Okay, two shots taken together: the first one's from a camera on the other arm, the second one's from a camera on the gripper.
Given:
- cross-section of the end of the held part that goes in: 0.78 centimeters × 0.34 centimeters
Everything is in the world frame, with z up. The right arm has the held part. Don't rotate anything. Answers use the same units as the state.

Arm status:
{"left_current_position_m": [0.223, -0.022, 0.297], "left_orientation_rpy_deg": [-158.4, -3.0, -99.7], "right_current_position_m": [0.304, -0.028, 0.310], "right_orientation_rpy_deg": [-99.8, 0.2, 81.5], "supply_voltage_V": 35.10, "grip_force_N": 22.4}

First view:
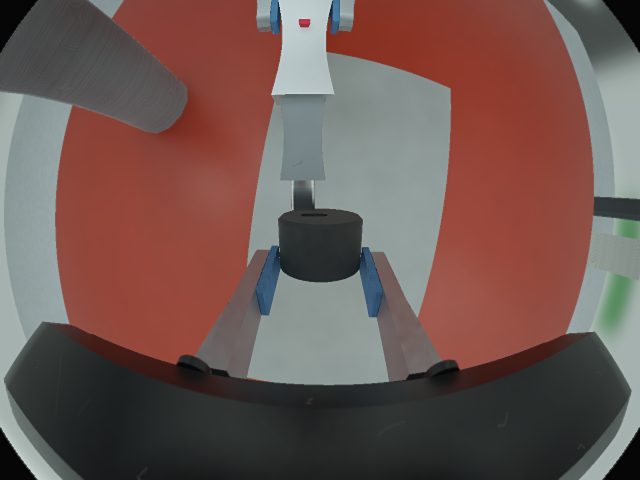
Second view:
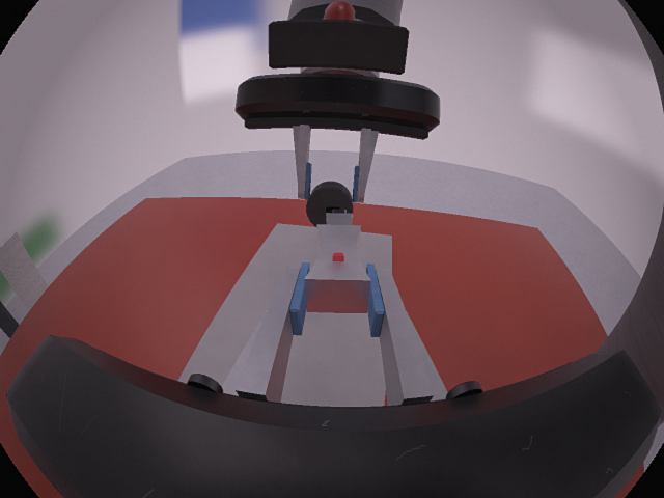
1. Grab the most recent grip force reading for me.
22.4 N
